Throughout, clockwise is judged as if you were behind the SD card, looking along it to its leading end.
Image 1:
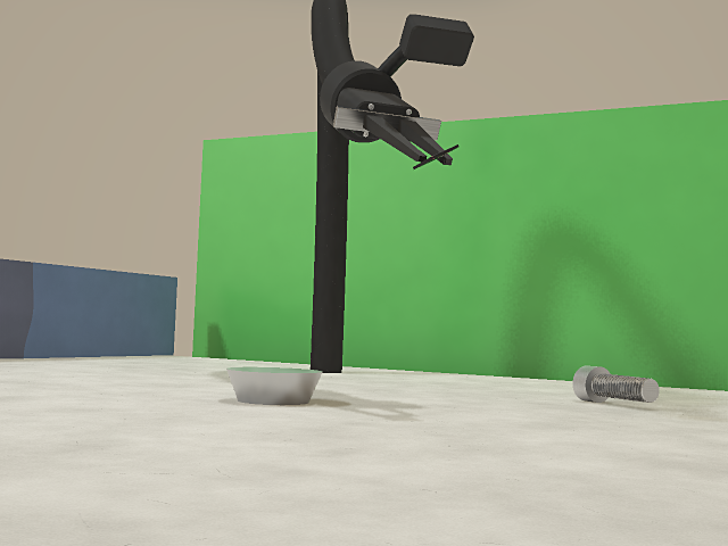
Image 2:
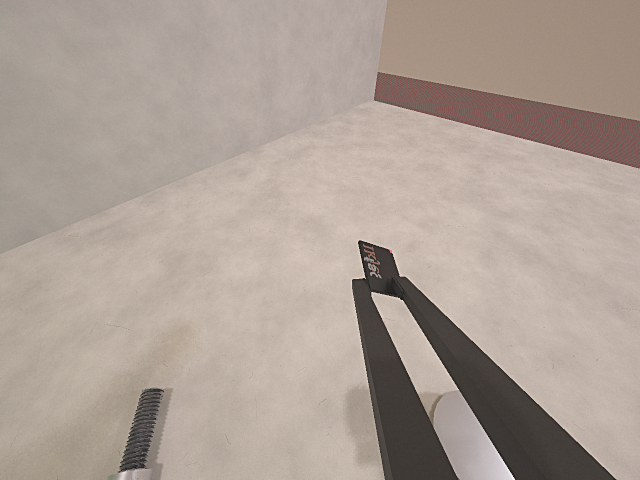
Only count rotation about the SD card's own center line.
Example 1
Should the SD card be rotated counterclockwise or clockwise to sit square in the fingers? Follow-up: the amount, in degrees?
Counterclockwise, 29°

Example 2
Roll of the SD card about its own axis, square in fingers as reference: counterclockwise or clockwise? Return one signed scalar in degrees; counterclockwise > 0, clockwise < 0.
-29

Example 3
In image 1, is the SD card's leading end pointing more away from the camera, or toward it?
Toward
